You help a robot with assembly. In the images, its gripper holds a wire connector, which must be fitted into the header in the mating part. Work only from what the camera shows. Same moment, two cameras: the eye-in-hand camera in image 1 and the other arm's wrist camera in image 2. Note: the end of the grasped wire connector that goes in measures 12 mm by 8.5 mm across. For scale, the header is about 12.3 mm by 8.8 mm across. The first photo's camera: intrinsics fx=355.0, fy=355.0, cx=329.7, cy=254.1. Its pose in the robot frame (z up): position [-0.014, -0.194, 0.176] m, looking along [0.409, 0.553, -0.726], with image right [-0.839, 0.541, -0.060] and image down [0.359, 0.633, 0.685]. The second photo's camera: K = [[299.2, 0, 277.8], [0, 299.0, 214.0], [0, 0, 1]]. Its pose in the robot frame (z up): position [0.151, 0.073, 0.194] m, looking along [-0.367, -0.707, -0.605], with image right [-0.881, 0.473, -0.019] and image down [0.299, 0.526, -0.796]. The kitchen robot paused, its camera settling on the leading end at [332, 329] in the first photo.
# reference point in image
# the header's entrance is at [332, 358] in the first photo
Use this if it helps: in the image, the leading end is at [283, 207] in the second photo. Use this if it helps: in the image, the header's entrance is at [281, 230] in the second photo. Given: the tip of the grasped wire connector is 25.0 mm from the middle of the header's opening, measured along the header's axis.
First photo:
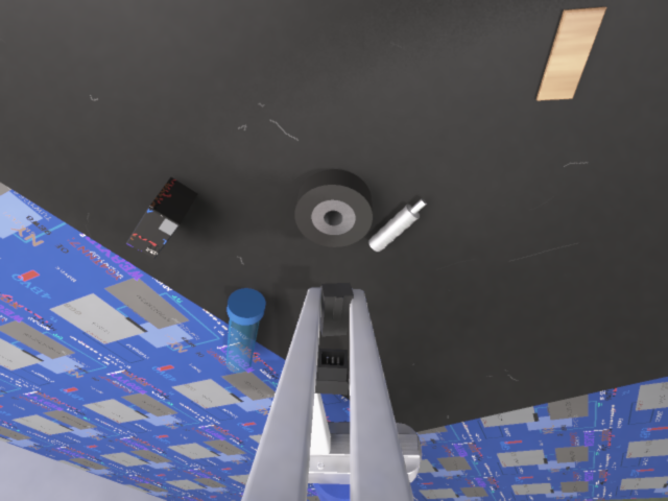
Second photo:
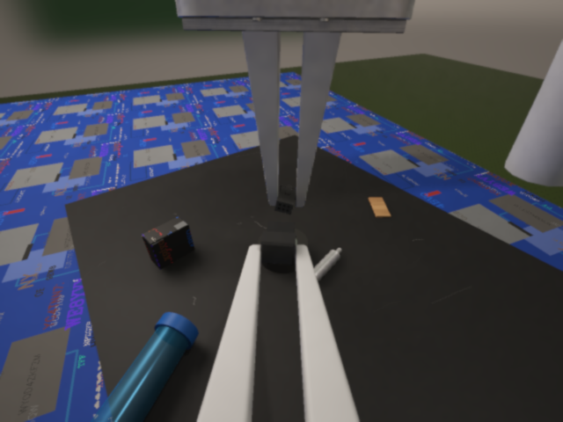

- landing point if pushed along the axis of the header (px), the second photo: [280, 228]
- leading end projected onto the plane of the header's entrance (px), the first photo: [331, 360]
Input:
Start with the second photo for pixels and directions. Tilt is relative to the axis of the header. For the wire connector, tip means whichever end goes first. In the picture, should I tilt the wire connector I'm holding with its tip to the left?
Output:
No
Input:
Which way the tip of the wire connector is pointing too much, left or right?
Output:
It points too much to the left.
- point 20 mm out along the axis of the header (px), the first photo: [334, 334]
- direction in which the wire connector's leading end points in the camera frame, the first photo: [-0.08, 0.81, 0.58]
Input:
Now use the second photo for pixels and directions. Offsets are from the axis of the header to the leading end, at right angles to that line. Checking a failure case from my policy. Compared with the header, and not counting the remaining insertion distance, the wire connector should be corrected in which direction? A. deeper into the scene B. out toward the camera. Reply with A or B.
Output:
A
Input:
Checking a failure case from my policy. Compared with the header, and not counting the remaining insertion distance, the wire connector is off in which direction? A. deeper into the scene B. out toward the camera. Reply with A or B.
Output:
B
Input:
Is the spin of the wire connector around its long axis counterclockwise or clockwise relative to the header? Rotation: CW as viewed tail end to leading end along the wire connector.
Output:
counterclockwise
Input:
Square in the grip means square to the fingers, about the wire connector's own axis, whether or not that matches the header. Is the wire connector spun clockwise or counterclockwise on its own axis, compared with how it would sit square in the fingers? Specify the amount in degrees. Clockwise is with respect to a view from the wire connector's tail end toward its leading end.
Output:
counterclockwise, 11 deg
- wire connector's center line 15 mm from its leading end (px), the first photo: [335, 307]
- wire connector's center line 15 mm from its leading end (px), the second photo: [286, 198]
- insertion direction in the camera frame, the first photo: [-0.03, 0.79, 0.61]
